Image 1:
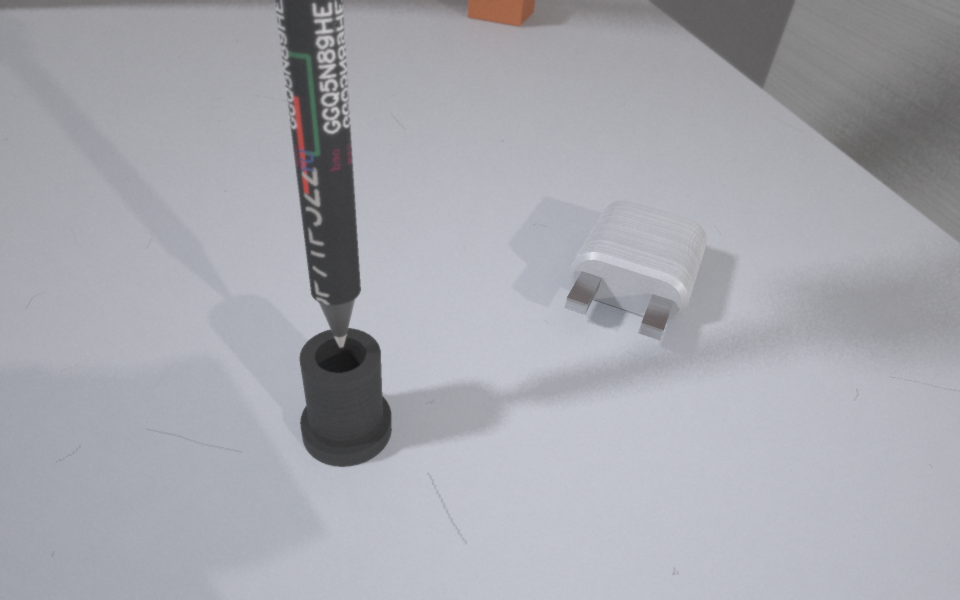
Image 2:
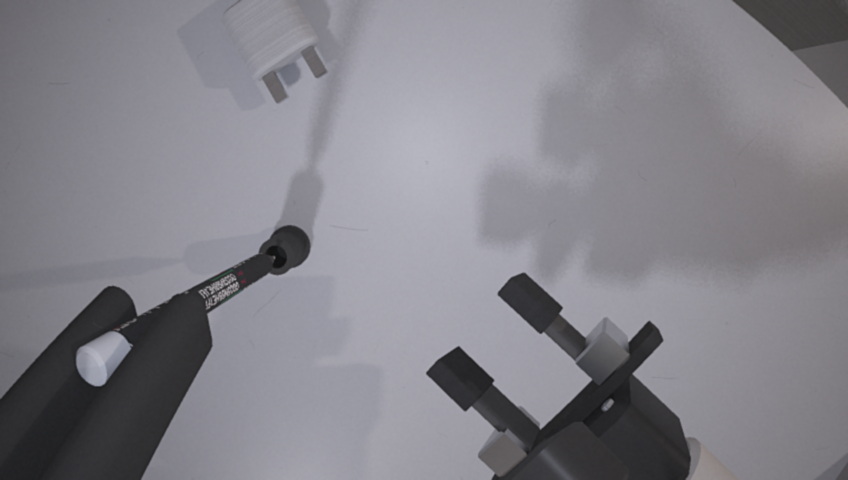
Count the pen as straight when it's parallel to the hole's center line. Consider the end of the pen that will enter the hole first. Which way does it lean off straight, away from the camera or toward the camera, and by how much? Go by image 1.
Toward the camera, 4°
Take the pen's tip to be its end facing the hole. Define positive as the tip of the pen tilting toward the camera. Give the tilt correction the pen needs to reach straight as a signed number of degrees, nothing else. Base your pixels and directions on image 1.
-4
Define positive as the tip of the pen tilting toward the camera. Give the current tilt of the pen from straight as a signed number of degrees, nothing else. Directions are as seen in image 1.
4
